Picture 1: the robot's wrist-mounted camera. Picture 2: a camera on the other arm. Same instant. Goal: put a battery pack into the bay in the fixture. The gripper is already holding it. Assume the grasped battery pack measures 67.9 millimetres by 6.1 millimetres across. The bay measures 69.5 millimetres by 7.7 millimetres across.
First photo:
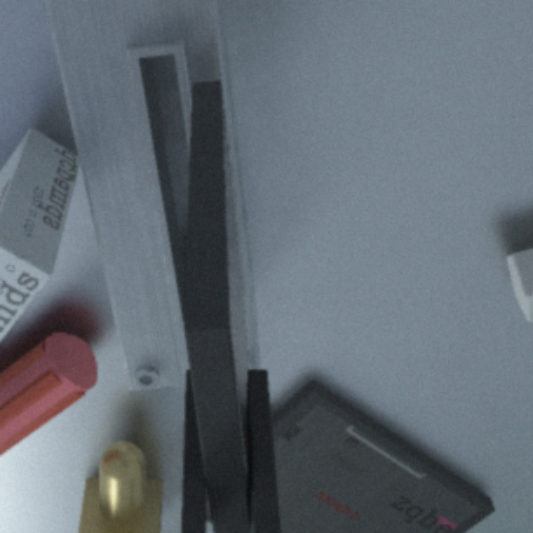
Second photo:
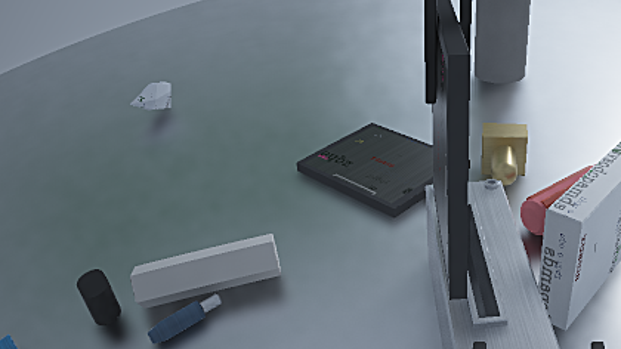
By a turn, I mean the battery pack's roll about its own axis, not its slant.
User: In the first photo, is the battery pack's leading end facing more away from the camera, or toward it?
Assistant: Away
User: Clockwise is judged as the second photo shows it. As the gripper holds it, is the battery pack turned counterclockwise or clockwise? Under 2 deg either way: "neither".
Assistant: Counterclockwise
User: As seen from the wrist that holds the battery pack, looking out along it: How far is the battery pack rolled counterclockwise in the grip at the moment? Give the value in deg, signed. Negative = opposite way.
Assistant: 6
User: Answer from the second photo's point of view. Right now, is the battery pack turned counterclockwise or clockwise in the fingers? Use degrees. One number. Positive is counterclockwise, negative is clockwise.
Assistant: 6
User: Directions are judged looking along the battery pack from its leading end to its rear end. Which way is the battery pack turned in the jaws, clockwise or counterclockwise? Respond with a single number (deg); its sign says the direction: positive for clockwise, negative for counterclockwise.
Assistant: 6
